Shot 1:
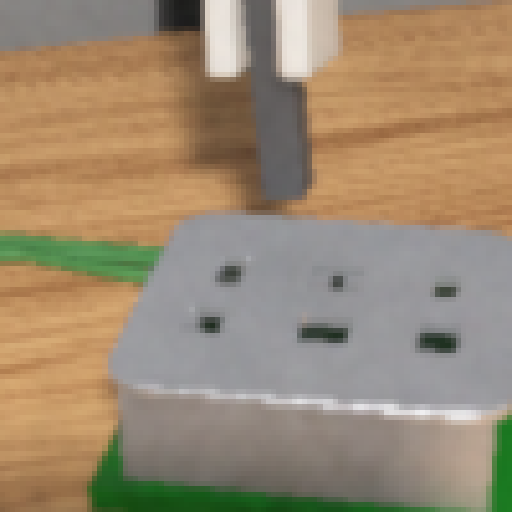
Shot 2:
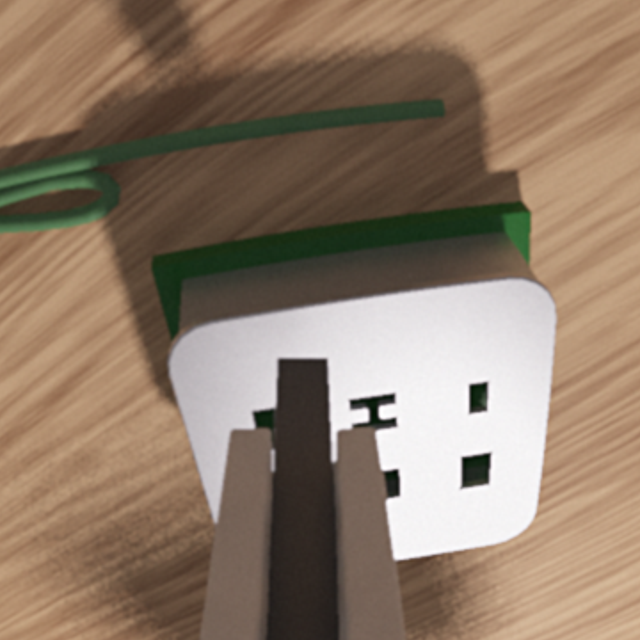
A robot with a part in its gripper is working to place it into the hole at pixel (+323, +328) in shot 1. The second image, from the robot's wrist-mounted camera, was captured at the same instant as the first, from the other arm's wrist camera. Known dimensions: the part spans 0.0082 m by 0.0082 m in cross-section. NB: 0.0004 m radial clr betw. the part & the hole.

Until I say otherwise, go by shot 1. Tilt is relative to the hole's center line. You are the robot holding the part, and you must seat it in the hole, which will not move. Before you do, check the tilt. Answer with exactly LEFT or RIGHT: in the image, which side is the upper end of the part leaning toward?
LEFT
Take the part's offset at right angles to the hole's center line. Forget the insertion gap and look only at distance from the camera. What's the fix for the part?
Move it toward the camera.
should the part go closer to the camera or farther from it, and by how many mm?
closer to the camera, 37.9 mm
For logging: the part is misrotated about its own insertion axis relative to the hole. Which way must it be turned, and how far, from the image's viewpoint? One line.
counterclockwise 7 degrees
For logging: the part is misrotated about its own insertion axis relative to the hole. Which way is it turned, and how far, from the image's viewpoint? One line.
clockwise 7 degrees
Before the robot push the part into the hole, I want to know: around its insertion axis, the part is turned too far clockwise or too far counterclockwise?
Too far clockwise
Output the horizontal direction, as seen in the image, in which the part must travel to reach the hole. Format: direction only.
right
